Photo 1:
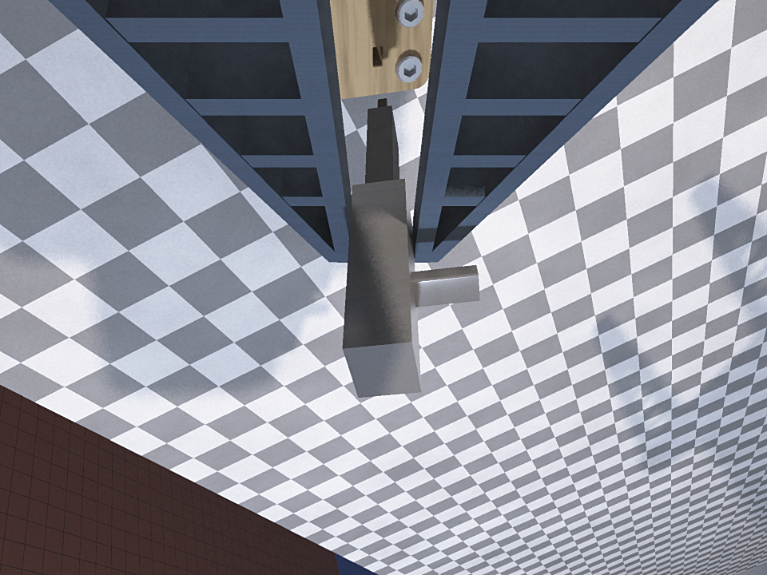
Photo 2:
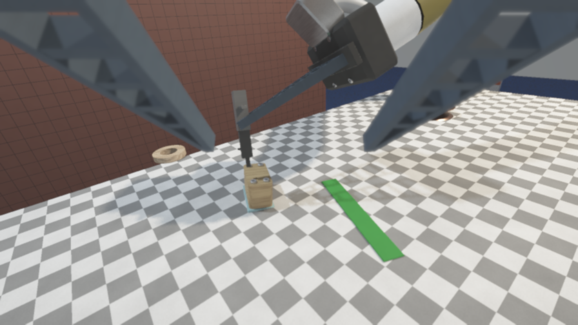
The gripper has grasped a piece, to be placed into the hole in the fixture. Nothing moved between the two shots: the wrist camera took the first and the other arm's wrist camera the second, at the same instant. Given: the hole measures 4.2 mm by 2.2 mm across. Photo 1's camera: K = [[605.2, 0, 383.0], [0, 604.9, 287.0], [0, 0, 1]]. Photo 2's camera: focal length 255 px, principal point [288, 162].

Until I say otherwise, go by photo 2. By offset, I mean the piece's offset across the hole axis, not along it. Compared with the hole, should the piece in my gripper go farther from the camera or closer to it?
It should go closer to the camera.
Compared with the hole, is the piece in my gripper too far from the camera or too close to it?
It's too far from the camera.
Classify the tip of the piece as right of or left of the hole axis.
left
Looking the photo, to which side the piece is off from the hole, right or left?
Left
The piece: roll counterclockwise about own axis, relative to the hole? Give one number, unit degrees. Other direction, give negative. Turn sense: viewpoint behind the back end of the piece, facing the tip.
+8.7
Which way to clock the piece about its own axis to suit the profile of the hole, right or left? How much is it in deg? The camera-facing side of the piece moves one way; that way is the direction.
left, 8.7°
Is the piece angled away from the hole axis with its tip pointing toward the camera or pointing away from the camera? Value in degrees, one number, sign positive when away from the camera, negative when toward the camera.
-15.8
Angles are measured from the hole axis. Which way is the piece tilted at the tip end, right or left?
Right
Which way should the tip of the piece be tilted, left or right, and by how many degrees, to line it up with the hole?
Left, 5.0 degrees
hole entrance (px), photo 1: [377, 56]
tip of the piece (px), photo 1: [383, 106]
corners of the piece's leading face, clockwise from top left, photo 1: [377, 98], [386, 97], [389, 114], [380, 115]
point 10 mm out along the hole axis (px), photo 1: [390, 74]
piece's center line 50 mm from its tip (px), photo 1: [383, 271]
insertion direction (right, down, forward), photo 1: [-0.28, -0.65, 0.71]
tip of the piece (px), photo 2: [248, 166]
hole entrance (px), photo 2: [255, 178]
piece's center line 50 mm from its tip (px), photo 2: [241, 112]
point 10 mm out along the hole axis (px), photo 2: [255, 168]
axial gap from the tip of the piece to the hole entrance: 12 mm
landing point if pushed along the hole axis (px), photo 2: [249, 177]
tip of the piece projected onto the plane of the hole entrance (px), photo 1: [369, 84]
